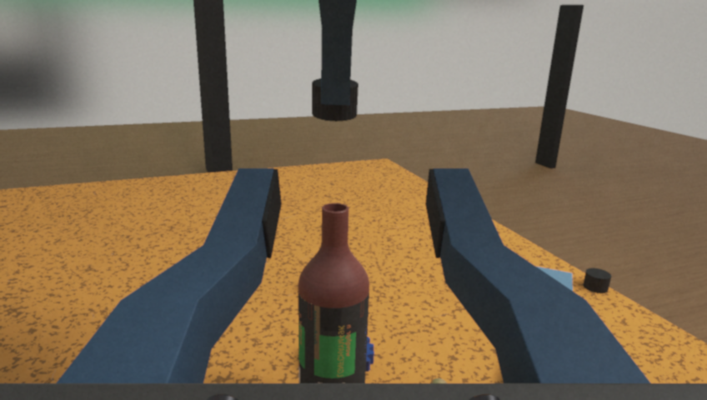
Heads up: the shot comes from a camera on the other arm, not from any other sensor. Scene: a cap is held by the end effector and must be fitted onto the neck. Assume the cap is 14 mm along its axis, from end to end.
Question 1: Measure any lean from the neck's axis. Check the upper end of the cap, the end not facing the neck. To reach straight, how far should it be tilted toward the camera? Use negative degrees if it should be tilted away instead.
-7°
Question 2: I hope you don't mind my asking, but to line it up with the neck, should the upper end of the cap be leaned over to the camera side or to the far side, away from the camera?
Far side
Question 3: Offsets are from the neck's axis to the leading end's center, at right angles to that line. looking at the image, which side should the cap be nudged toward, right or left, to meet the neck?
right
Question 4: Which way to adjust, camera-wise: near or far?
Far.
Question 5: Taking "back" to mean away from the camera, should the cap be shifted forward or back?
back
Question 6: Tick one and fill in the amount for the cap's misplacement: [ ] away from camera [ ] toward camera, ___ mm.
Toward camera, 2.5 mm
